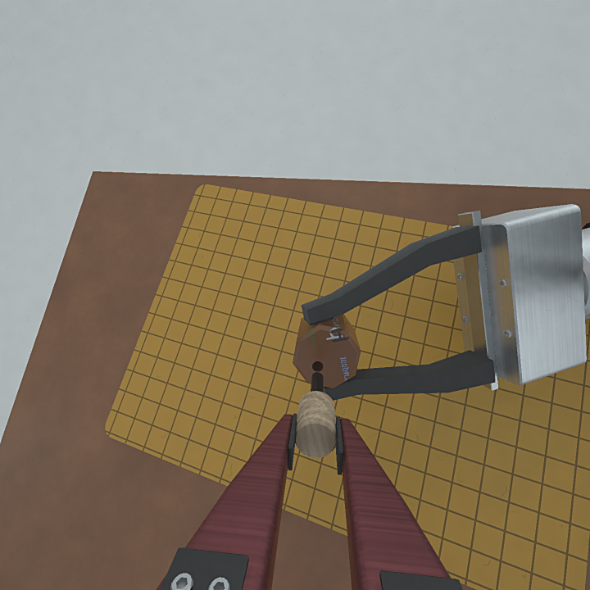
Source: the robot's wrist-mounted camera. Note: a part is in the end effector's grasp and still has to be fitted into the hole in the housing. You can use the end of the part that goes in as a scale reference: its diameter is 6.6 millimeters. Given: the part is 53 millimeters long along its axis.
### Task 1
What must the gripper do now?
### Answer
It's lined up and straight, so slide it straight in.

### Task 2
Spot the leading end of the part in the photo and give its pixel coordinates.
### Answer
(317, 377)

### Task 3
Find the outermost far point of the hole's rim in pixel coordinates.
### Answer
(317, 371)

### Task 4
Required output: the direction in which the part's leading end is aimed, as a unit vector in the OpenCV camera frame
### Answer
[0.10, -0.23, 0.97]

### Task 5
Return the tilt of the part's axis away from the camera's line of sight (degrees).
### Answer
28

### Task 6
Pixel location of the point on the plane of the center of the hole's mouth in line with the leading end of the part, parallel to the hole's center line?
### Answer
(317, 366)

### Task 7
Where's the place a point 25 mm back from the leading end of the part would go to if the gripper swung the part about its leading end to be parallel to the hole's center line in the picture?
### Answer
(316, 402)
